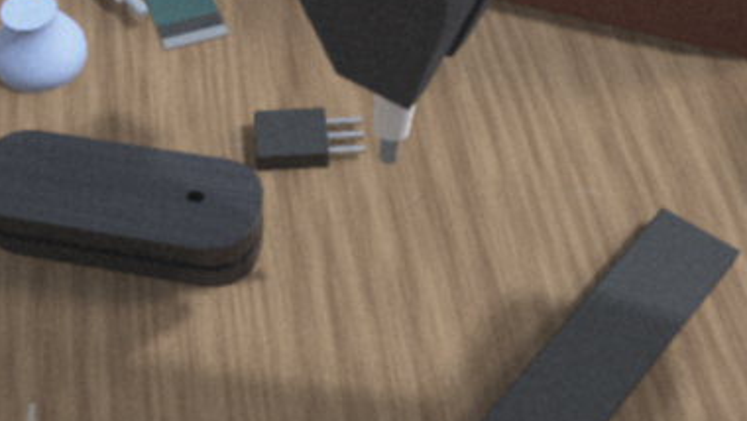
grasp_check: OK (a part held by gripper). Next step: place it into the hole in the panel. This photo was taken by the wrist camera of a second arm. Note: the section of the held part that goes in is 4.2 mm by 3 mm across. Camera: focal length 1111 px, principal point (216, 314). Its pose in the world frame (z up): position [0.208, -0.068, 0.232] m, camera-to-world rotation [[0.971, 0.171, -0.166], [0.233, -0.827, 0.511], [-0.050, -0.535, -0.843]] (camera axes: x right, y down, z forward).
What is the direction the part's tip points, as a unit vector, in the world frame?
[0.00, 0.06, -1.00]
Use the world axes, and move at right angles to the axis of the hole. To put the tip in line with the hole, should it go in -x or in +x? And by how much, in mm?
46.0 mm -x
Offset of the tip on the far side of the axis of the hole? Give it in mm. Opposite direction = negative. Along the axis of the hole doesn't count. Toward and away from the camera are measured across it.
-13.8
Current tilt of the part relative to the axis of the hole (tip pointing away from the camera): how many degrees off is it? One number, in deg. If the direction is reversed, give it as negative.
3
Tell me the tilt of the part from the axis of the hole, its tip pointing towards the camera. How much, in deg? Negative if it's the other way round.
-3
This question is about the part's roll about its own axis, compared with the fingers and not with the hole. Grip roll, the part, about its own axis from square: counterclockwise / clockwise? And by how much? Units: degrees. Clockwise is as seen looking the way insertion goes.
Unclear from this view: probably between 6° counterclockwise and 41° counterclockwise. I'd look again from closer, or from another side.
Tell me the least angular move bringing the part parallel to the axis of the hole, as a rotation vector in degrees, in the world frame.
[-3, 0, 0]
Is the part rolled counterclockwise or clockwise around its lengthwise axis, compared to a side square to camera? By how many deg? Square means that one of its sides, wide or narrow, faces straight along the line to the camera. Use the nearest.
Can't tell exactly from this view: somewhere between 12° clockwise and 23° counterclockwise. I'd look again from closer, or from another side.
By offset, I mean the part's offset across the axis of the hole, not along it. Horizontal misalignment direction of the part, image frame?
right
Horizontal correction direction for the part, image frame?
left
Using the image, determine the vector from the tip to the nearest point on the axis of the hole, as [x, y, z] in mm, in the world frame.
[-46.0, 4.7, 0.0]
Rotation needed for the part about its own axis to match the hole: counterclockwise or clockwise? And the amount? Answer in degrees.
Hard to tell from this view: somewhere between 25° clockwise and 10° counterclockwise. A closer look or another angle would help.
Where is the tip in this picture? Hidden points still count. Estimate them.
(387, 160)
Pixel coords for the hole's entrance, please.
(195, 196)
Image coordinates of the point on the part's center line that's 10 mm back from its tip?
(391, 130)
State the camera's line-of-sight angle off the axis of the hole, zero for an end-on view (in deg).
39
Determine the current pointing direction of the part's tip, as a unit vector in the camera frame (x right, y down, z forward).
[0.06, 0.48, 0.87]
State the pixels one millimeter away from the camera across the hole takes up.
3.2
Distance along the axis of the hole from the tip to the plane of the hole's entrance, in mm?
29.6 mm
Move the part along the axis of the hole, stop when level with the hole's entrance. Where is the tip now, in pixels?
(377, 241)
